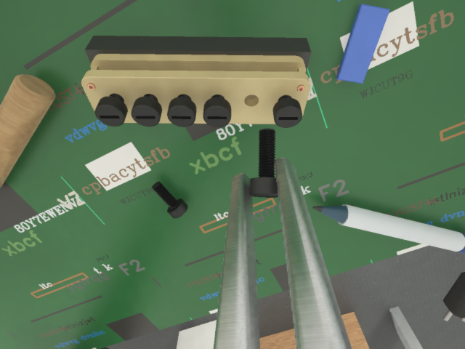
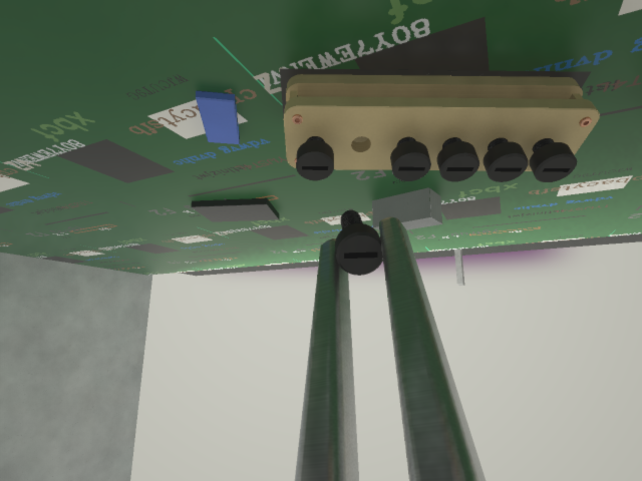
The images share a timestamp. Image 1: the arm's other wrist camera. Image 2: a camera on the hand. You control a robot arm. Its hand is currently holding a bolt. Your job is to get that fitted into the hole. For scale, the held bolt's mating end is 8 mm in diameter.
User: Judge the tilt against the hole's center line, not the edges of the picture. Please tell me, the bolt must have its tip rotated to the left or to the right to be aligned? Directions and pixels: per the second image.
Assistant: To the right.

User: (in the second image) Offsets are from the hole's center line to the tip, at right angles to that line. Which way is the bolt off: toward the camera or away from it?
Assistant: Away from the camera, 8.0 mm.

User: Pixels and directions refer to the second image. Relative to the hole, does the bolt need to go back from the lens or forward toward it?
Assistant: Forward toward the lens, 8.0 mm.

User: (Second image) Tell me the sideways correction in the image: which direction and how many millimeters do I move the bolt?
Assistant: Right, 6.6 mm

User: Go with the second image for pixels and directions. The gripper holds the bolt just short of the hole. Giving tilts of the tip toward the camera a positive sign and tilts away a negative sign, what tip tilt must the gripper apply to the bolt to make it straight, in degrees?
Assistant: +28°

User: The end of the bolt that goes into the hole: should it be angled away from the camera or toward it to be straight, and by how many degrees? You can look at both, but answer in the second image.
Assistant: Toward the camera, 28°

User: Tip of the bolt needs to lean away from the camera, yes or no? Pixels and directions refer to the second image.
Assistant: No
